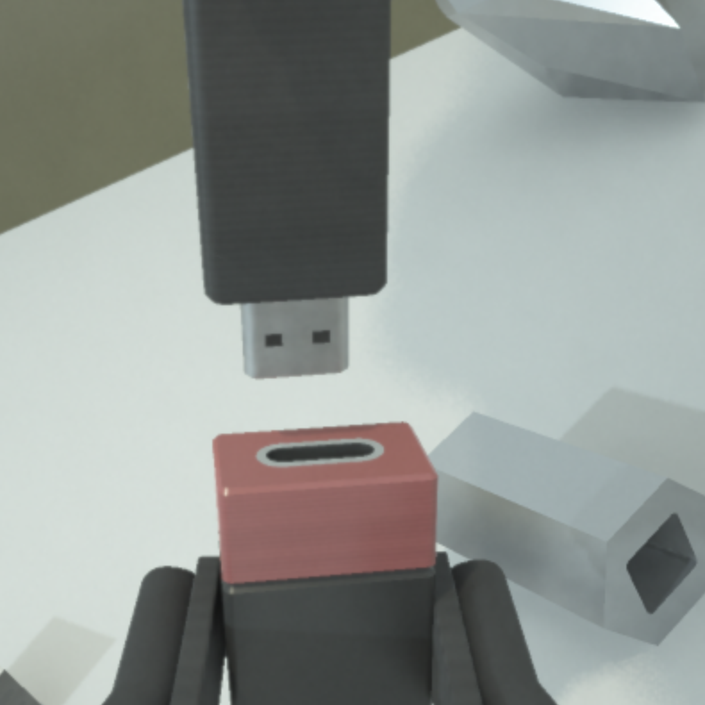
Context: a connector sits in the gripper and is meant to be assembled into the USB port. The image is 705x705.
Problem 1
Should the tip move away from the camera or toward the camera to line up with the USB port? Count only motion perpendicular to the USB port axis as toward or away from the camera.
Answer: Toward
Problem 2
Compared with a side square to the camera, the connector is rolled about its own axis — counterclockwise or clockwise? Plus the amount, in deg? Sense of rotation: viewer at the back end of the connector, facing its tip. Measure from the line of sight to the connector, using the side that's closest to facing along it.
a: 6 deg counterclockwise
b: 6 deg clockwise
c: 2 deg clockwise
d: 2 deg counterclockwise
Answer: a
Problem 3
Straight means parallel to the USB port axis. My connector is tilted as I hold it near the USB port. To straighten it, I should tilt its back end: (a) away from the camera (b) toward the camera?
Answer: a
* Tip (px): (296, 370)
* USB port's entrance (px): (320, 452)
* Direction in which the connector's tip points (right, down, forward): [0.02, 0.87, 0.50]
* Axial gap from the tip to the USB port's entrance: 6.4 mm
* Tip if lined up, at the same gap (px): (318, 377)
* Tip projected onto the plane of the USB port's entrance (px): (299, 444)
